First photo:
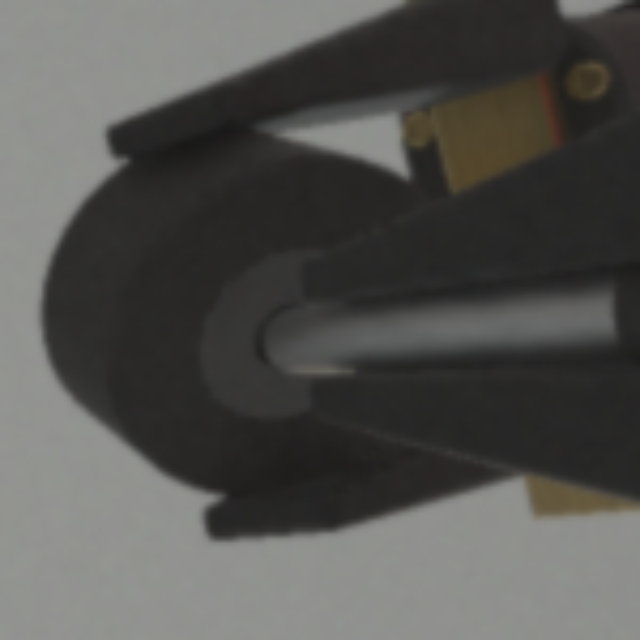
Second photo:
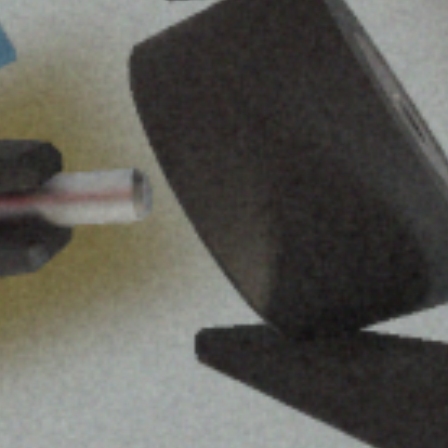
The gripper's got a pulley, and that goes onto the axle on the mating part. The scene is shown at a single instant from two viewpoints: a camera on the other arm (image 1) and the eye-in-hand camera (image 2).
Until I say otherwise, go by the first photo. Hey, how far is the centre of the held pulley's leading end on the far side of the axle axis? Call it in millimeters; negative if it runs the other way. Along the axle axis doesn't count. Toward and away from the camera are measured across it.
+3.5
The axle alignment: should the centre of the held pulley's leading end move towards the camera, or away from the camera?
Towards
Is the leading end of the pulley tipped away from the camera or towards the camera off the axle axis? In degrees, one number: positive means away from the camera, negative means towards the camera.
+2.9
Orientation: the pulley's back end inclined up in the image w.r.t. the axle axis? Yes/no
Yes
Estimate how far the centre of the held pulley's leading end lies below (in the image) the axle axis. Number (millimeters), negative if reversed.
-0.6
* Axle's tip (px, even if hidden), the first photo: [293, 341]
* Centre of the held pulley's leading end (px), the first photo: [287, 336]
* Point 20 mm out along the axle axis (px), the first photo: [200, 349]
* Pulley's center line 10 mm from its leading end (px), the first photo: [236, 310]
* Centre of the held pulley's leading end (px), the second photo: [215, 189]
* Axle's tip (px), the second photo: [147, 193]
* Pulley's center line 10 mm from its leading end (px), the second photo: [314, 150]
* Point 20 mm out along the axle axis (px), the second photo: [355, 178]
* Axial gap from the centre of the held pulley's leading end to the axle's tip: 7.8 mm
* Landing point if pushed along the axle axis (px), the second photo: [139, 195]
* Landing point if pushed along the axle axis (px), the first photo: [328, 332]
